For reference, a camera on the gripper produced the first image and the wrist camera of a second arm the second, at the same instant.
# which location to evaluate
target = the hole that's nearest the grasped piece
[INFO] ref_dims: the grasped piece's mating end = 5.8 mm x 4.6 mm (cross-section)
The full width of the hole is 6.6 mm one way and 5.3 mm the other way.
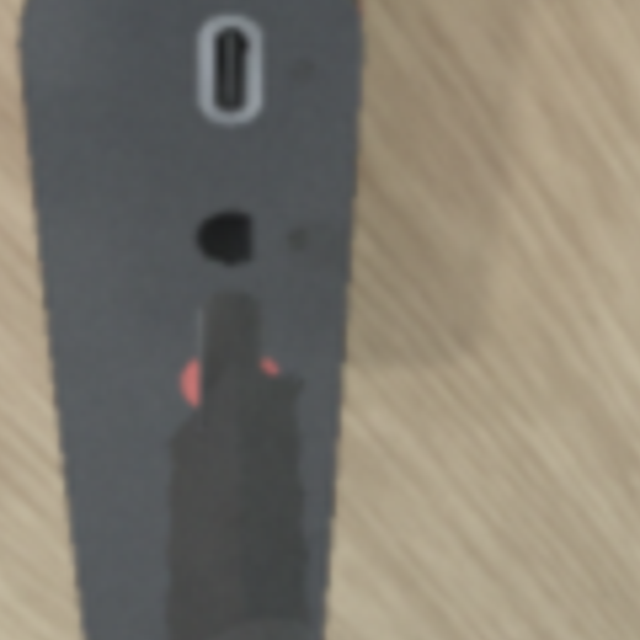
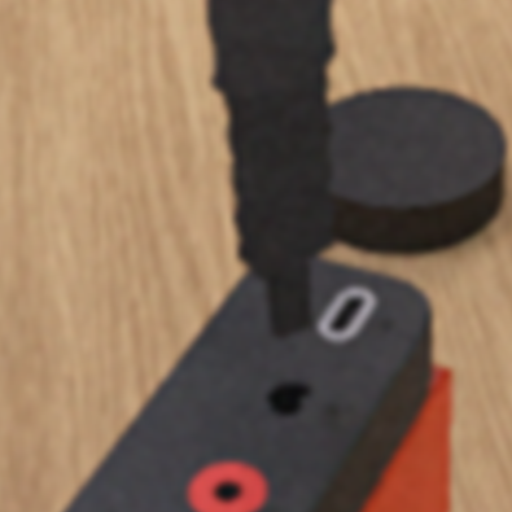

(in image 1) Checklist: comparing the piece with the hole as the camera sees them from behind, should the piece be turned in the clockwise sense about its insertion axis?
No
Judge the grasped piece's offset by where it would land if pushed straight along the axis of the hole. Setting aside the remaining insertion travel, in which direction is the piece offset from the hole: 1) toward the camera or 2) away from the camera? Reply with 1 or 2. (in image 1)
1
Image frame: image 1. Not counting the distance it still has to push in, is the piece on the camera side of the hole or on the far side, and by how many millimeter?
On the camera side, 1.2 mm.
